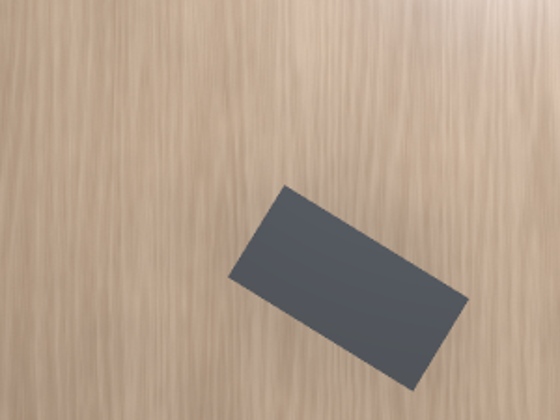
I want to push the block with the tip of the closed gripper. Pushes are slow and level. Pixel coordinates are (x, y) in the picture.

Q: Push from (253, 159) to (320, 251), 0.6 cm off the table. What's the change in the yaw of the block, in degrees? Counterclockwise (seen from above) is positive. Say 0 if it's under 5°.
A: 0
